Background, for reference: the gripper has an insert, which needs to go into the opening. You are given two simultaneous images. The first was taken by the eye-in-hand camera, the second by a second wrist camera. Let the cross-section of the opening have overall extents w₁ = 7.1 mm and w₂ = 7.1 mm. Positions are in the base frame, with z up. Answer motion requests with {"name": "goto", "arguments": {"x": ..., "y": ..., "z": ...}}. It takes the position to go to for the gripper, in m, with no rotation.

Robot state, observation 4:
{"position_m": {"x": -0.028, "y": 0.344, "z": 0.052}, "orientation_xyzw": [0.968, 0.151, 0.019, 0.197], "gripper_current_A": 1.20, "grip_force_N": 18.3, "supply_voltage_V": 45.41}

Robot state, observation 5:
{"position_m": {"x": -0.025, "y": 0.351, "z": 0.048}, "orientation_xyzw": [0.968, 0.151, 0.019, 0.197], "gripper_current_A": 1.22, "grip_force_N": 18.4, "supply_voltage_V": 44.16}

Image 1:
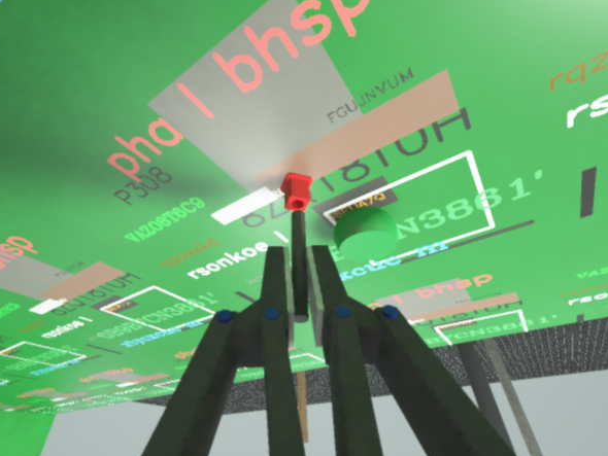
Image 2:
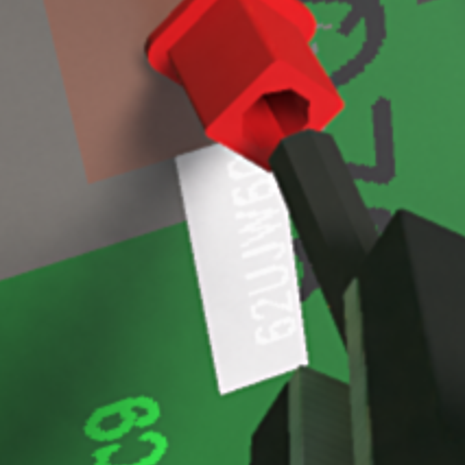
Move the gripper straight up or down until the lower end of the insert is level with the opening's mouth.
{"name": "goto", "arguments": {"x": -0.025, "y": 0.351, "z": 0.042}}
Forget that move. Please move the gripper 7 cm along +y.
{"name": "goto", "arguments": {"x": -0.025, "y": 0.421, "z": 0.048}}
